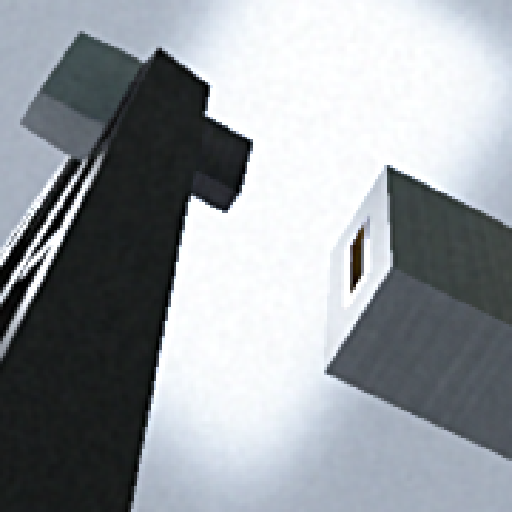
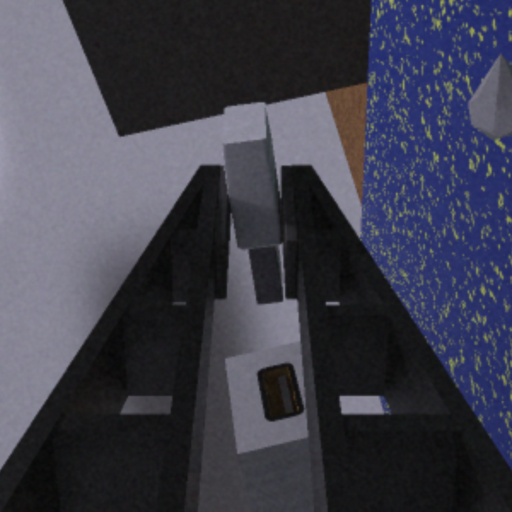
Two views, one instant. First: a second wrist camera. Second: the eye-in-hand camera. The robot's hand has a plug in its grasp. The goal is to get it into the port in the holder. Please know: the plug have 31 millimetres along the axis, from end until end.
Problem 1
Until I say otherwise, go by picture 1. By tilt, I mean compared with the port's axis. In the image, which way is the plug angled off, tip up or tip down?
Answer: Tip down
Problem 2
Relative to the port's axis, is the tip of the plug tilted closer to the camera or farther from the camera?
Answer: farther
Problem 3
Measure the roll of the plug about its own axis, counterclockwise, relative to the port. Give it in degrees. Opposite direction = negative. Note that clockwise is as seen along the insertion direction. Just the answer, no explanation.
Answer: -7
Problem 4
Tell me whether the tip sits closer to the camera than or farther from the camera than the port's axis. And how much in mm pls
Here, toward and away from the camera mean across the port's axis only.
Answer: farther, 0.6 mm
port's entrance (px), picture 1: (357, 258)
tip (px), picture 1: (241, 176)
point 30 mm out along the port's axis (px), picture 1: (172, 168)
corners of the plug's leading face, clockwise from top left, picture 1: (255, 140), (242, 193), (226, 216), (240, 161)
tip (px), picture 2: (269, 284)
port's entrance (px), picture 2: (279, 390)
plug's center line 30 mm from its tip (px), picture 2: (244, 125)
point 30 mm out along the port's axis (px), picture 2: (248, 245)
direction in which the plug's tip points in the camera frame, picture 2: [0.14, 0.92, 0.35]
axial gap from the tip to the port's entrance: 20.6 mm
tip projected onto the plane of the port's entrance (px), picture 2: (290, 380)
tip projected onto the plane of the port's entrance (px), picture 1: (365, 237)
